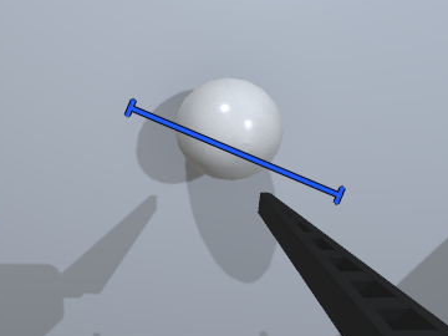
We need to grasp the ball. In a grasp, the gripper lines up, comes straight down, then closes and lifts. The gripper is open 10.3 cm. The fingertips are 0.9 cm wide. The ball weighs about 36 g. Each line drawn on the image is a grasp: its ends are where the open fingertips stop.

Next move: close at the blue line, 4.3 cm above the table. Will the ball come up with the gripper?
No
